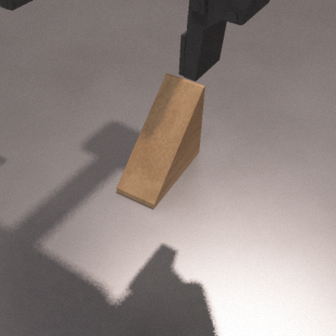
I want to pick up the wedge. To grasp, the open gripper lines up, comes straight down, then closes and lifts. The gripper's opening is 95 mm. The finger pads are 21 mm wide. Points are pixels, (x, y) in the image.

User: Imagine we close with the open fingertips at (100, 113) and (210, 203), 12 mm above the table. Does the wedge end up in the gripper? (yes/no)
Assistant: yes
